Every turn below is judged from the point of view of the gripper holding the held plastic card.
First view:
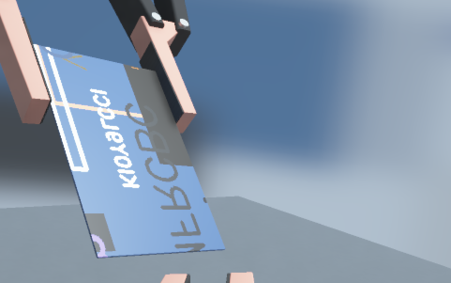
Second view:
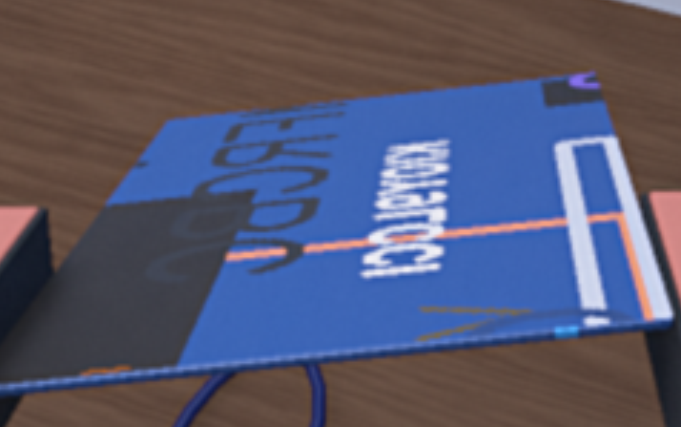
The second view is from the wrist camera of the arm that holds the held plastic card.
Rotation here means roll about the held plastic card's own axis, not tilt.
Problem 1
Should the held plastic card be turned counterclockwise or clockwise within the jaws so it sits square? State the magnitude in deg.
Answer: 5° clockwise
